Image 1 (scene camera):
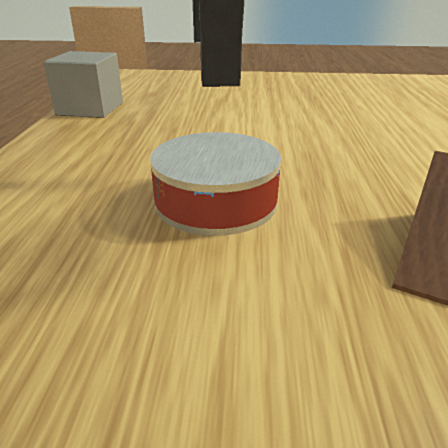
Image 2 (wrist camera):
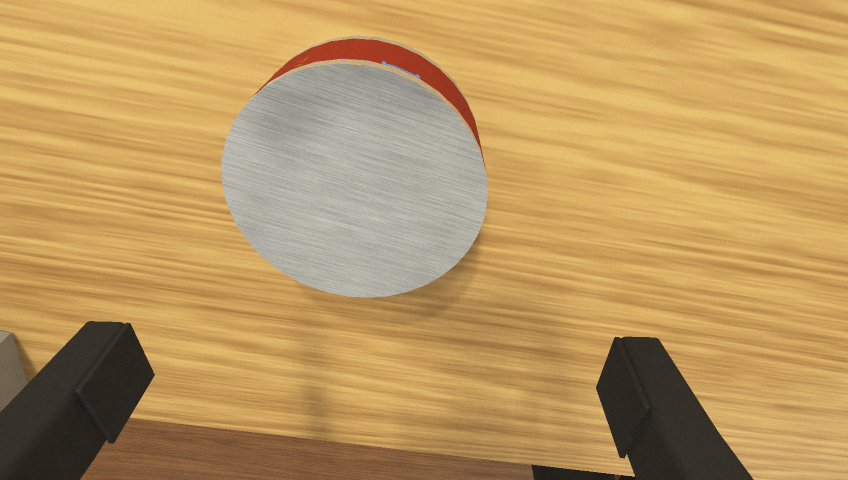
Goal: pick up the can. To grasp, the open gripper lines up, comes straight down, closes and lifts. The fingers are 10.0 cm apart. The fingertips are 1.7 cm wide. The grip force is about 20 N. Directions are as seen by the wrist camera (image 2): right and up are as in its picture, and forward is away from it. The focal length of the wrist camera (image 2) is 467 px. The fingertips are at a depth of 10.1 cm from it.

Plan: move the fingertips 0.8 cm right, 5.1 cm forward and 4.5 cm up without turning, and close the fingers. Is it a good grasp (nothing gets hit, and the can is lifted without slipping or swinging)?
No.

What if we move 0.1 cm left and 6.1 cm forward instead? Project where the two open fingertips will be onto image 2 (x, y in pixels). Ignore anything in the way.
(245, 308) and (532, 316)

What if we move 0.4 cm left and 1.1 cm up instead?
(125, 297) and (585, 310)

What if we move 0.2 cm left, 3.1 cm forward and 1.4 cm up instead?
(202, 275) and (554, 285)

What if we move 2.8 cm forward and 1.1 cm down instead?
(204, 365) and (565, 376)
